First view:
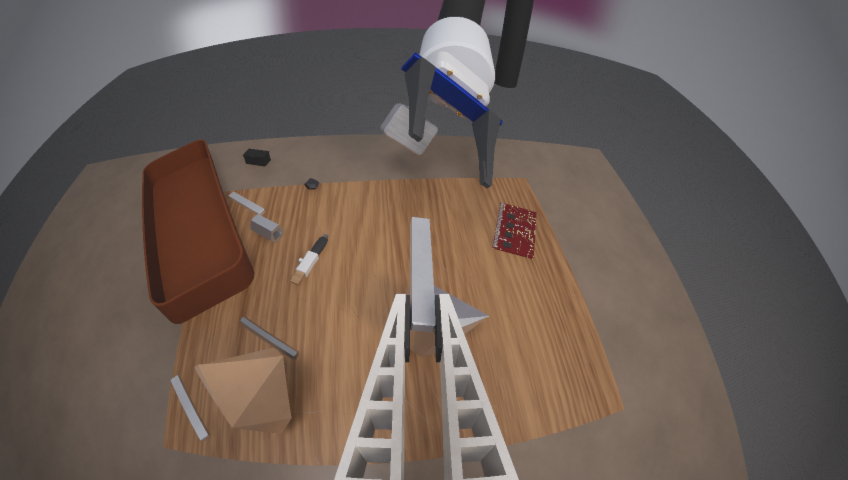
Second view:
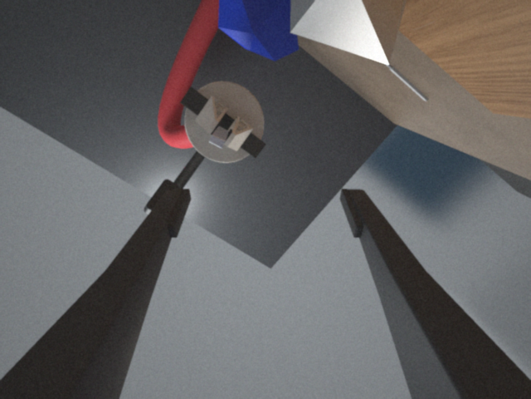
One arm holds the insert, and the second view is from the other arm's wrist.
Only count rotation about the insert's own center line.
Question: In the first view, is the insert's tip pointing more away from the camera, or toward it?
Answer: Away

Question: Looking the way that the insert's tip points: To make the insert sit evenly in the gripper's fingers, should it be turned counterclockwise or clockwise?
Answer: Counterclockwise

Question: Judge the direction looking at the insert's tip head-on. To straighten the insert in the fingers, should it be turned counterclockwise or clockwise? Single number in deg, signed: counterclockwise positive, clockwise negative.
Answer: -9
